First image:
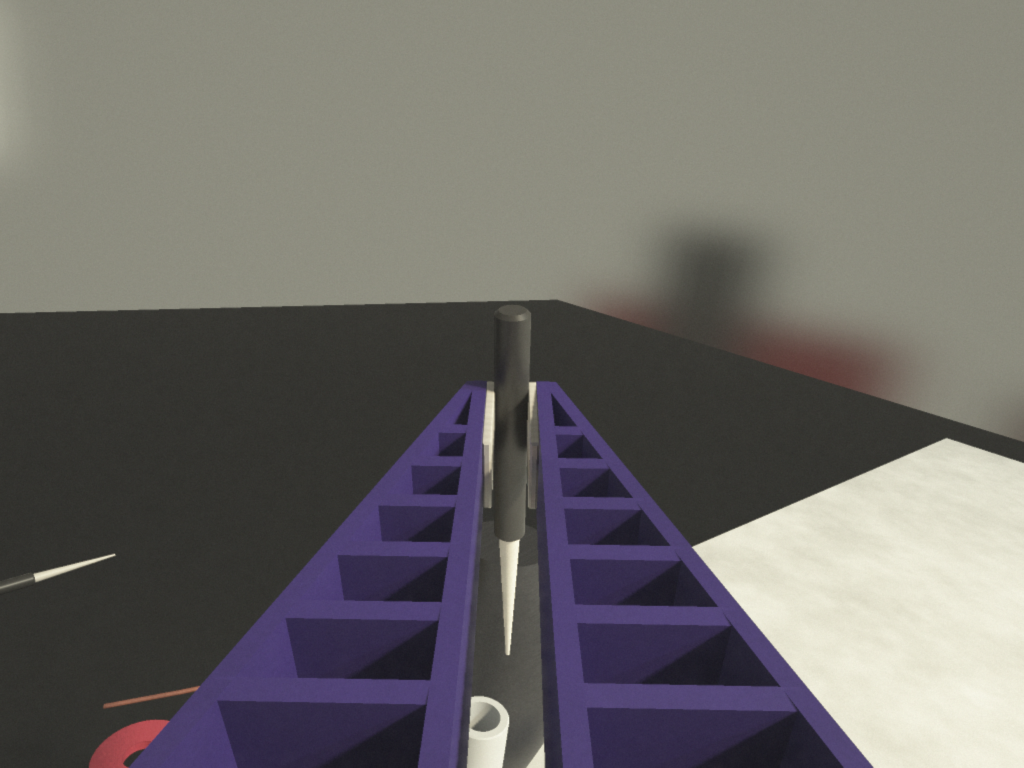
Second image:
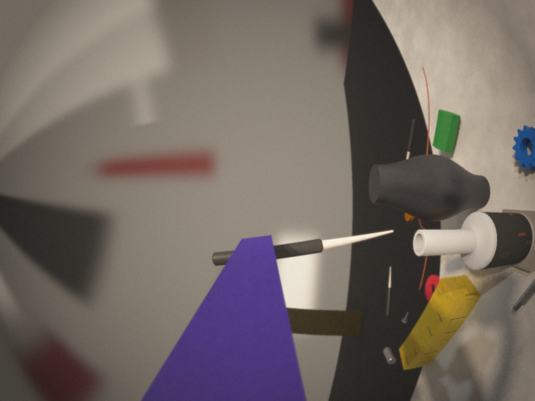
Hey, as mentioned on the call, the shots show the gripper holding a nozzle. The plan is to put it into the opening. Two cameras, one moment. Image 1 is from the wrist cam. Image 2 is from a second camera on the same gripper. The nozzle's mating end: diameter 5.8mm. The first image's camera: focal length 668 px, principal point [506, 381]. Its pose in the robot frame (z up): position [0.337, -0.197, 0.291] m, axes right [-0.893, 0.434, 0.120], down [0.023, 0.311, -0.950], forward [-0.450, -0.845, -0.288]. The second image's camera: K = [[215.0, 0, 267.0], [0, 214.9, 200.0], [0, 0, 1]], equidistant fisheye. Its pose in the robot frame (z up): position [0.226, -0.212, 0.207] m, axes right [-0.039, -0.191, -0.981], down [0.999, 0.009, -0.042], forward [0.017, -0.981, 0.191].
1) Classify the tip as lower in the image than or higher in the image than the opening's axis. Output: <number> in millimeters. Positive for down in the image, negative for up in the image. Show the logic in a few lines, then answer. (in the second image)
Tip at [392, 231], opening at [418, 242]
Gap along the axis ≈ 20.3 mm
Pushed straight in, it lands at [418, 231]
Its miss has a component of 11.4 px up in the image
Scale that way ≈ 1.51 px/mm
Offset = 11.4 / 1.51 = 7.5 mm
Answer: -7.5

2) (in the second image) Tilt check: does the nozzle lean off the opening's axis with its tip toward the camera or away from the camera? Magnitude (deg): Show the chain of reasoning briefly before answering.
If it were straight, the nozzle would be seen about 67° from end-on
It's seen about 62° from end-on
Its rear end leans 67 - 62 = 5° toward the camera, so its tip points away from the camera
Answer: 5° away

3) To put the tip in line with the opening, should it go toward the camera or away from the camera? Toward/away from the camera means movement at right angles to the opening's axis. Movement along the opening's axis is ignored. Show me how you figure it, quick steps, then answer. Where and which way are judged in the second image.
The second image: tip at [392, 231], opening at [418, 242]
The first image: tip at [507, 653], opening at [481, 716]
Let g be the gap along the axis, d the offset away from the second image's camera, and s the offset downward in the second image
s ≈ -7.6 mm
In the second image it looks 17.8 mm out along the axis: 0.87 g + 0.5 d + 0.01 s = 17.8
In the first image it looks 5.5 mm across the axis (right is positive): -0.63 d - 0.77 s = 5.5
Solving: g = 20.2 mm, d = 0.6 mm
Answer: toward
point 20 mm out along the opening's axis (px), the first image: [488, 663]
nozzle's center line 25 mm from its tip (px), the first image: [508, 595]
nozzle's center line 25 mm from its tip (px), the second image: [358, 238]
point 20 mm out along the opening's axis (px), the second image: [392, 242]
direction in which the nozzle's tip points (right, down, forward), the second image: [0.99, -0.15, -0.06]
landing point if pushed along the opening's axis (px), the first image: [499, 706]

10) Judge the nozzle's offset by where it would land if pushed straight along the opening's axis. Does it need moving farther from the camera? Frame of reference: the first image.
No.

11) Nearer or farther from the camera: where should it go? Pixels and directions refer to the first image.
nearer
